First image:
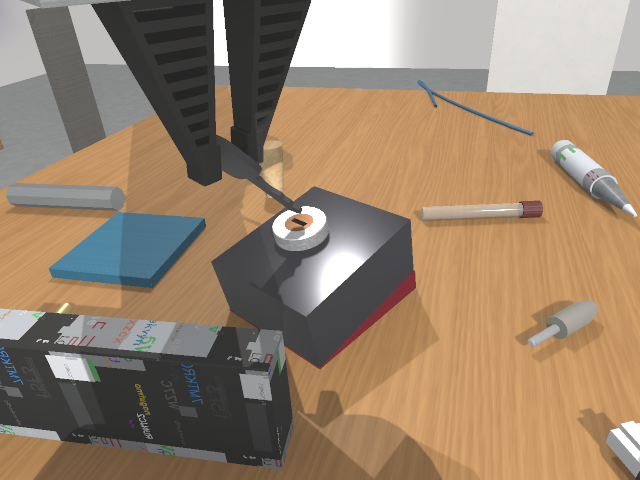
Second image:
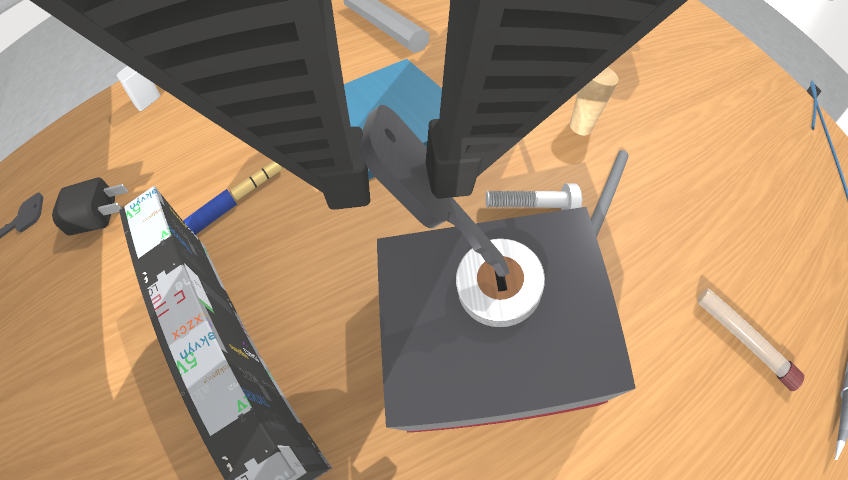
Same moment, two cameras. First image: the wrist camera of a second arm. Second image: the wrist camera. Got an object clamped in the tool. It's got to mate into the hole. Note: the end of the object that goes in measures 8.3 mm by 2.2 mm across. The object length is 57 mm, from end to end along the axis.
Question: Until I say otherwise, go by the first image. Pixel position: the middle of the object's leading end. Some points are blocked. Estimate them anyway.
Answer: x=300, y=211
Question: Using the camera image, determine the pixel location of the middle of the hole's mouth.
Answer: x=299, y=222
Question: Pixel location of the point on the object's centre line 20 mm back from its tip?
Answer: x=269, y=188
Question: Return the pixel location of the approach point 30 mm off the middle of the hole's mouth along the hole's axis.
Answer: x=286, y=168
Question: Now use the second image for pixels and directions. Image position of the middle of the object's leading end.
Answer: x=505, y=272
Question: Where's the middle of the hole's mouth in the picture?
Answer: x=500, y=277
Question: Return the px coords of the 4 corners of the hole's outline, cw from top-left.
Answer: x=493, y=264, x=502, y=263, x=507, y=290, x=498, y=291
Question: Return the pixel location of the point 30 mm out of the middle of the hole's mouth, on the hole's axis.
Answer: x=501, y=227
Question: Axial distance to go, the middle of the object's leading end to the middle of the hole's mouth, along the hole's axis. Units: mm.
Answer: 5.9 mm
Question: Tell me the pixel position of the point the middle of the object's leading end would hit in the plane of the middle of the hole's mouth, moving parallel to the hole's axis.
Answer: x=505, y=279
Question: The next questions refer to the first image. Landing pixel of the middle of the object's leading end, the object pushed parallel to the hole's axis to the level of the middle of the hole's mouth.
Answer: x=302, y=221
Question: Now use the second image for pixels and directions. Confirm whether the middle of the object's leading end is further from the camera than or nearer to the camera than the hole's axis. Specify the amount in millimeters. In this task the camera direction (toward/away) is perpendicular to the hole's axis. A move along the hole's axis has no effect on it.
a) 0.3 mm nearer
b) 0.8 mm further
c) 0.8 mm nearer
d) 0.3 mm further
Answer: c
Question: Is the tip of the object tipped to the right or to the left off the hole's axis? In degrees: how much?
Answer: 32° right
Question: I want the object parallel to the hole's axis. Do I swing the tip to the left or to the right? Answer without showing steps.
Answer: left
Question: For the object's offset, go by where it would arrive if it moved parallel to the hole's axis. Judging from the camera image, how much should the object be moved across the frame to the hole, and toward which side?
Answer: 1.5 mm toward the left
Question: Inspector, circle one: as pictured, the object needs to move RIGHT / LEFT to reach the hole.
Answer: Left
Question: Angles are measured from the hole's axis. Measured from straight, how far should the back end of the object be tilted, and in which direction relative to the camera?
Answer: 15°, toward the camera
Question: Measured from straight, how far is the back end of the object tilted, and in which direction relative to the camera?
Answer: 15°, away from the camera
